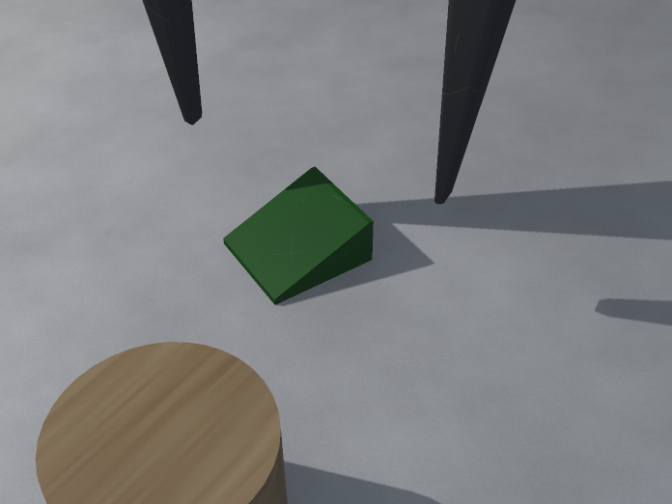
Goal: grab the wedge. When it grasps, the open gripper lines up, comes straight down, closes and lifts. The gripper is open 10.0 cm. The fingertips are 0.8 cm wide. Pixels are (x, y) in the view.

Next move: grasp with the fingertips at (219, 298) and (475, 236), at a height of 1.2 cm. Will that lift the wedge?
No.
